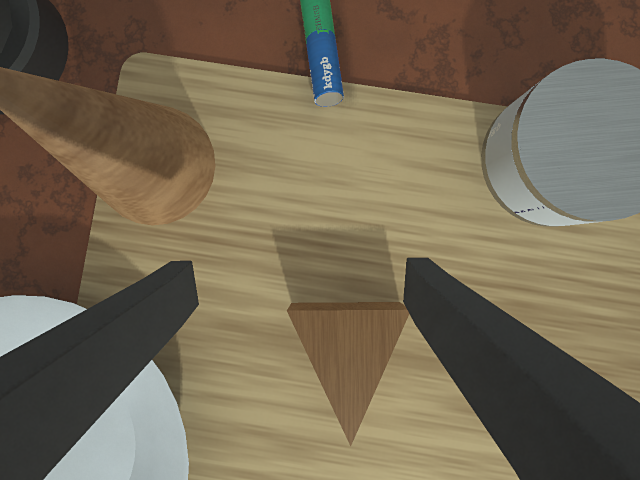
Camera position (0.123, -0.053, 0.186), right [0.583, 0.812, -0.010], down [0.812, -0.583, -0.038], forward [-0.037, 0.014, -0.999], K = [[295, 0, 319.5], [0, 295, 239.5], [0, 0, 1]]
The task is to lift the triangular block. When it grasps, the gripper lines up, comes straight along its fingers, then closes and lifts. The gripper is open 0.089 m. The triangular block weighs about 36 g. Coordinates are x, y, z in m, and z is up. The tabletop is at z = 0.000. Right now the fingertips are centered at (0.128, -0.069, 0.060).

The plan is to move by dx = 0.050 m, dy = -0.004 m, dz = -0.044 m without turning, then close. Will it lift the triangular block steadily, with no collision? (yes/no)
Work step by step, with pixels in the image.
Open fingertips: (273, 350) and (430, 349)
Their height above the table: 0.016 m
Way in: clear.
The fingers overlap it by 0.013 m from their tips.
Width at the pads: 0.053 m
Once gripped, the pads press on it about 25° from head-on.
Weight: about 36 g
Center of mass: (347, 347)
The pads can hold that.
Answer: yes

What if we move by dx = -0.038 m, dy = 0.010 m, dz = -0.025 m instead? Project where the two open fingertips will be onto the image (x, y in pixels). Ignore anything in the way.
(190, 207) and (362, 204)

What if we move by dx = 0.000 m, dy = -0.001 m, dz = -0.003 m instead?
(196, 284) and (400, 281)
